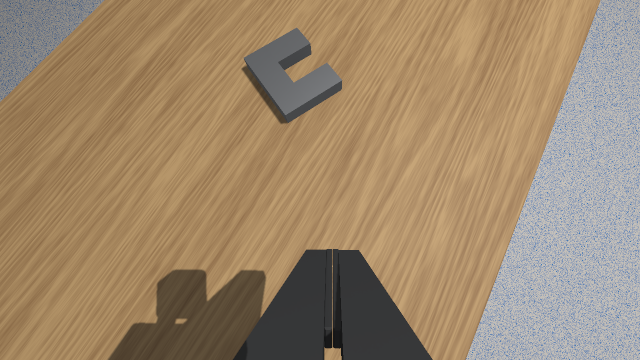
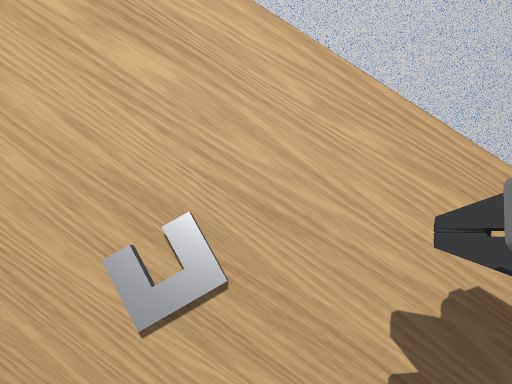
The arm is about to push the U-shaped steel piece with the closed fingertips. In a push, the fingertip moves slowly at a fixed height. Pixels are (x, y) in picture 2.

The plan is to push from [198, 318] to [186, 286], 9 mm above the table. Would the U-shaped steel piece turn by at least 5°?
Yes.
